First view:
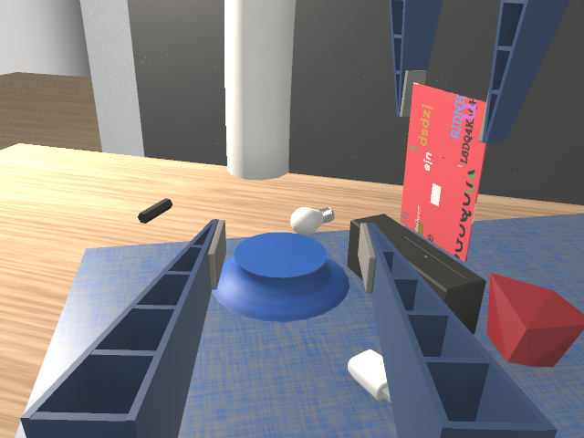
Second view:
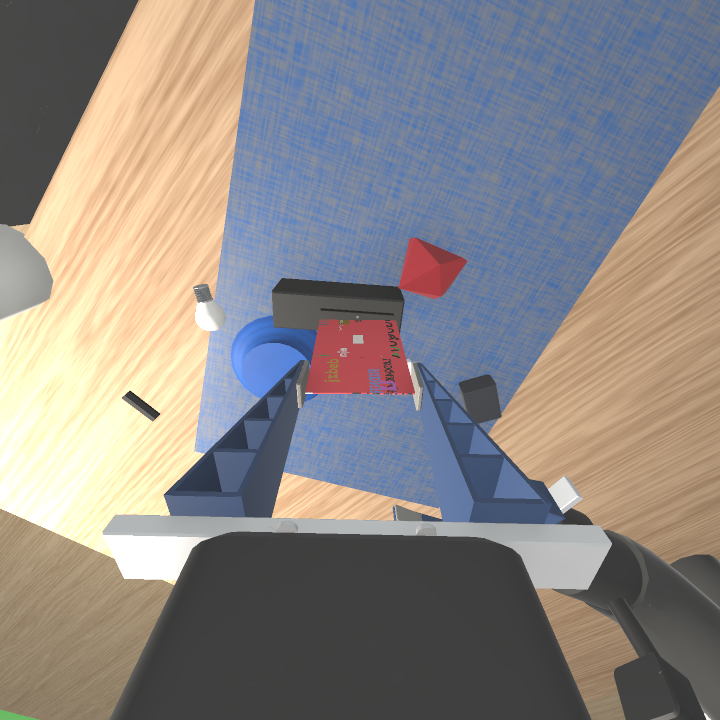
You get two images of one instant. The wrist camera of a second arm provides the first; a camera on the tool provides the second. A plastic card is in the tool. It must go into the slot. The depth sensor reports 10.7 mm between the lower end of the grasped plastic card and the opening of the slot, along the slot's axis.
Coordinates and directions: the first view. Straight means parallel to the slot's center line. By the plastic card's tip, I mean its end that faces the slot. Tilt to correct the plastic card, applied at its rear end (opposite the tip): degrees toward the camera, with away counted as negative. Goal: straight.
-3°
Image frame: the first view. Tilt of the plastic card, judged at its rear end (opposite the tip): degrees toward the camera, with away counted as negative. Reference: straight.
3°
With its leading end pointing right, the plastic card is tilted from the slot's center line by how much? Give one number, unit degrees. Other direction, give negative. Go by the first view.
+1
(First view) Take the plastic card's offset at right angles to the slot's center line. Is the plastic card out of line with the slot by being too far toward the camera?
Yes
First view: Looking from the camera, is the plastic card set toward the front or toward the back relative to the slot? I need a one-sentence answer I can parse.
It is set toward the front.
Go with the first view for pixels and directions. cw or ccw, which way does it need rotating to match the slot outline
cw
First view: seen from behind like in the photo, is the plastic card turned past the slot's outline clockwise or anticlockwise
anticlockwise
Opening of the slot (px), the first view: (431, 255)
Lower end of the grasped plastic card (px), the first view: (430, 240)
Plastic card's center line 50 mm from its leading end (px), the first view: (441, 160)
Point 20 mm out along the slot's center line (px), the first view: (435, 225)
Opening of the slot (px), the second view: (357, 311)
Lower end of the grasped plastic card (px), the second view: (357, 320)
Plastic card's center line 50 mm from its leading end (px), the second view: (359, 356)
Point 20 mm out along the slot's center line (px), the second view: (357, 322)
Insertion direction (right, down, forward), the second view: [0.00, -0.47, 0.88]
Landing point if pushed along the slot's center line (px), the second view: (358, 315)
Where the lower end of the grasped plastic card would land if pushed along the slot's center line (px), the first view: (428, 256)
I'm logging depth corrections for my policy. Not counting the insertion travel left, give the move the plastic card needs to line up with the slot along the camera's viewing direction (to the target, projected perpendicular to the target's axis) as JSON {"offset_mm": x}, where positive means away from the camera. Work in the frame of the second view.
{"offset_mm": -2.4}
